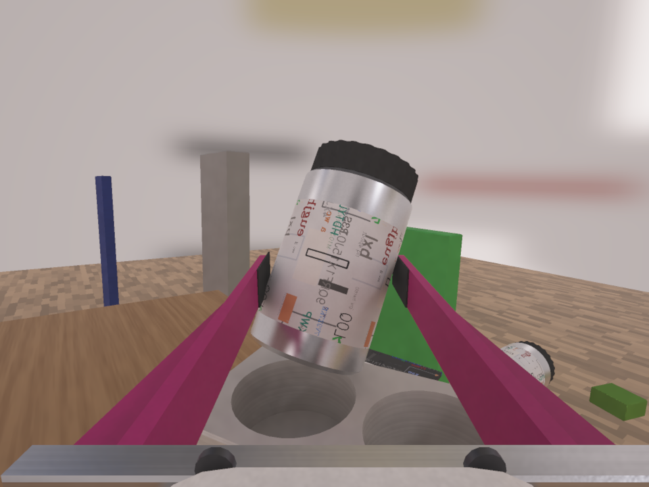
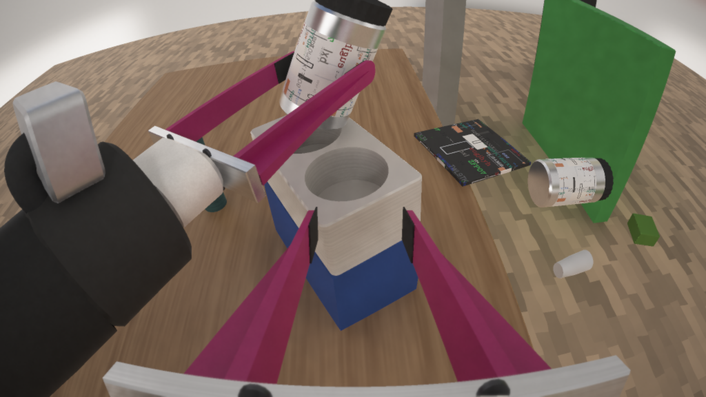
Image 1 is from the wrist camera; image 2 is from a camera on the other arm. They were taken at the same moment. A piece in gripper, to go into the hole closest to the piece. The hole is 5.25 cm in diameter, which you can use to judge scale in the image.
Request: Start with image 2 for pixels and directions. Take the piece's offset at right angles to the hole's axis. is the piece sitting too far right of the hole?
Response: yes
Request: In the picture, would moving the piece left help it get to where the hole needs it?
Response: Yes
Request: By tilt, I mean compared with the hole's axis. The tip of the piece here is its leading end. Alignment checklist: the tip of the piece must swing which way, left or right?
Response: right
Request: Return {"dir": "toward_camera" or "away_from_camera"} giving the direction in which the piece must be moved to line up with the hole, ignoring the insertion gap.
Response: {"dir": "toward_camera"}
